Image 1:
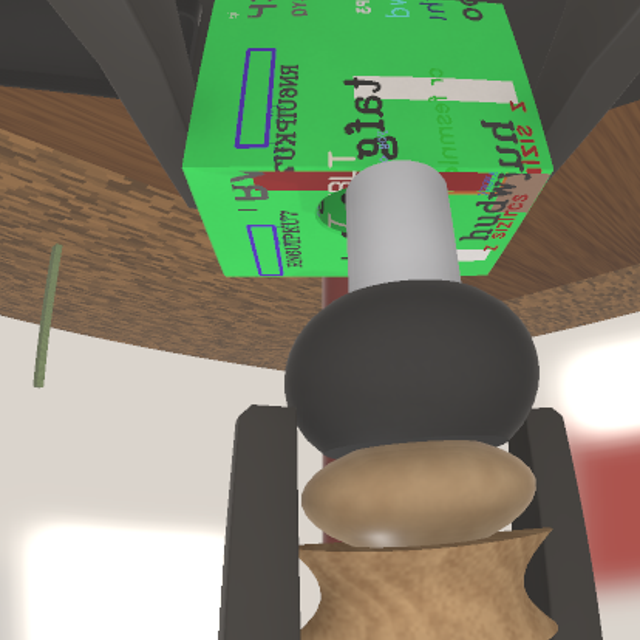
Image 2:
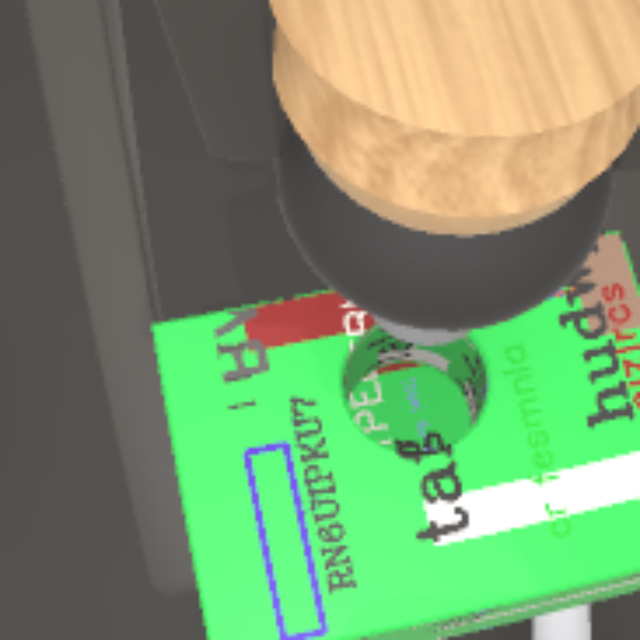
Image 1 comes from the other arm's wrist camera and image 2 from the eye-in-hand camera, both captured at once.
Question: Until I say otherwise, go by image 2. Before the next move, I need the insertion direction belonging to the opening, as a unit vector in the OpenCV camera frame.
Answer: [0.01, 0.40, 0.92]

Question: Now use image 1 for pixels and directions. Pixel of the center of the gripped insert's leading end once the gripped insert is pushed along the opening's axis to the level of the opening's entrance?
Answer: (395, 179)

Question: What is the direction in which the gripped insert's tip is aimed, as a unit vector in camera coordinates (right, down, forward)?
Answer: [-0.01, -0.85, 0.52]

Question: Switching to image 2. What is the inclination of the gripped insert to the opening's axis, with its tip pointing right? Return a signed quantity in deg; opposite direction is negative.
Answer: 1

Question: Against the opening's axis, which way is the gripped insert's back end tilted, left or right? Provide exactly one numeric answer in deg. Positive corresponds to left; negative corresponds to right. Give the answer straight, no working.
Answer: 1

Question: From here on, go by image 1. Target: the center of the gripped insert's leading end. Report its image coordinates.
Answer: (395, 190)

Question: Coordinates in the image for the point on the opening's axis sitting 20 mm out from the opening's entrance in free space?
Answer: (371, 331)

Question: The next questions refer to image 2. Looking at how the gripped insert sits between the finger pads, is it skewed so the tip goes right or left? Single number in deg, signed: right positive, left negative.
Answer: 0

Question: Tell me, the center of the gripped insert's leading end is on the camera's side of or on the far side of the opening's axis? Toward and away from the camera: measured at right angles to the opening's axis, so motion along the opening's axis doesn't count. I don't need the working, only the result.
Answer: far side

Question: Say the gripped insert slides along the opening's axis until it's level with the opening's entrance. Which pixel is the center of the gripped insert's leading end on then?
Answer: (425, 291)

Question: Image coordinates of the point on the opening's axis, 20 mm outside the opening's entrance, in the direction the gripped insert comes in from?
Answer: (427, 323)

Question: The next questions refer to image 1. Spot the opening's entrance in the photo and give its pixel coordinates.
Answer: (366, 213)

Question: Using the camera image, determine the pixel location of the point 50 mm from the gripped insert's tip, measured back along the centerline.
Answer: (421, 557)

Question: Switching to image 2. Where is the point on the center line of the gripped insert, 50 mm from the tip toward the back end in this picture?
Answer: (464, 31)

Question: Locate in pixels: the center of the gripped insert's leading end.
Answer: (426, 285)

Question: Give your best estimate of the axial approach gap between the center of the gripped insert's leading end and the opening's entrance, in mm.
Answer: 1.8 mm

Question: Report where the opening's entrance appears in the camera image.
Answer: (415, 380)
